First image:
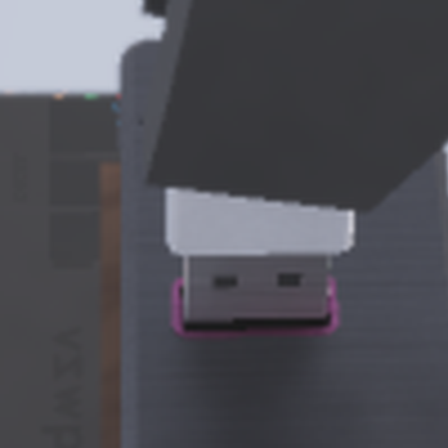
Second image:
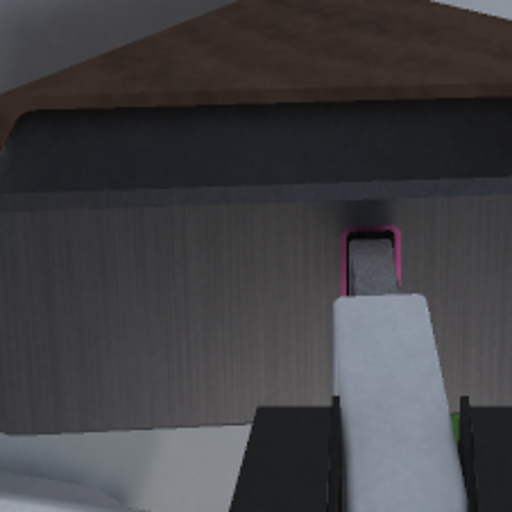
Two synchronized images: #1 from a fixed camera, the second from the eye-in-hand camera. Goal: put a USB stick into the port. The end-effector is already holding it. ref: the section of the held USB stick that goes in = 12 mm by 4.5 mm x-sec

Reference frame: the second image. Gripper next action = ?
It's lined up and straight, so guide it straight in.
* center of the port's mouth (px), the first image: (255, 305)
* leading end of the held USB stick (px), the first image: (254, 298)
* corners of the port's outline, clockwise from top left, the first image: (180, 282), (328, 279), (331, 328), (181, 332)
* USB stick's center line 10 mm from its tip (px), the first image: (258, 227)
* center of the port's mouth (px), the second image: (370, 283)
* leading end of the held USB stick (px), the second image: (369, 288)
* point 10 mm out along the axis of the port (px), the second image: (378, 339)
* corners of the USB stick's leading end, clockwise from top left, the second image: (349, 239), (391, 237), (390, 337), (349, 338)
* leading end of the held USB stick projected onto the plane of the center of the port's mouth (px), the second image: (369, 282)
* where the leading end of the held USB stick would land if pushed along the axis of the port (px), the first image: (253, 307)
